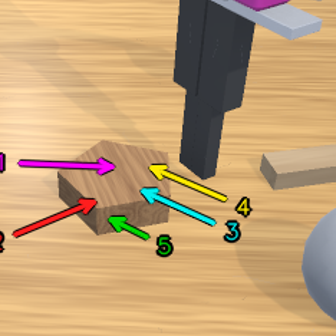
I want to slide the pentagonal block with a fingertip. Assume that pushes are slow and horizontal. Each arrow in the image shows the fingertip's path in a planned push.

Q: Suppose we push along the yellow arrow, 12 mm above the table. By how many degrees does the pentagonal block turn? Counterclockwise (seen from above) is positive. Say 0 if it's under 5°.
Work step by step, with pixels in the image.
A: The push goes from (224, 199) to (152, 167).
In the image, it goes mostly left.
The center of mass is at (118, 185).
The push's line passes above the center of mass.
Pushing left, above the center of mass, turns it counterclockwise.
Answer: 27
